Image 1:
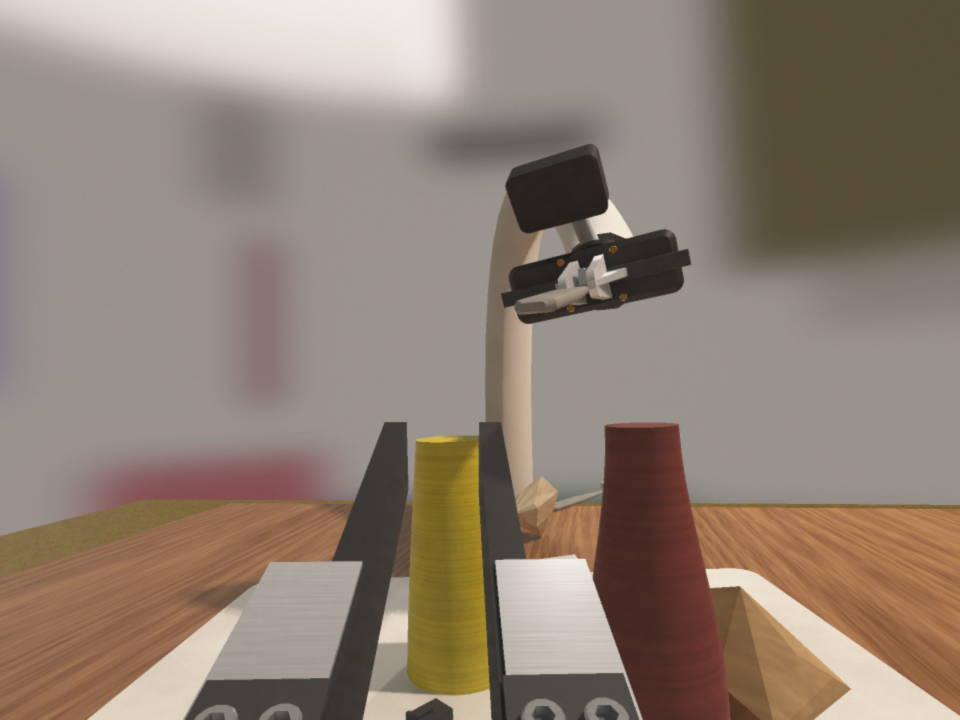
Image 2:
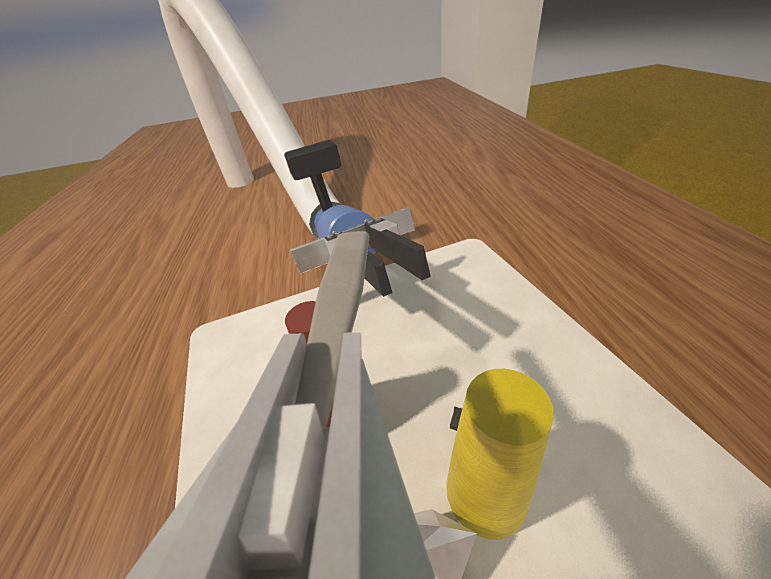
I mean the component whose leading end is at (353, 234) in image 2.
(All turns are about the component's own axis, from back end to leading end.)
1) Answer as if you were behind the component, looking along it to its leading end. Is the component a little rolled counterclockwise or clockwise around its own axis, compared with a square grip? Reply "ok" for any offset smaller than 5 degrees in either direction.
counterclockwise
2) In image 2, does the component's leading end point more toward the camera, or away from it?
away
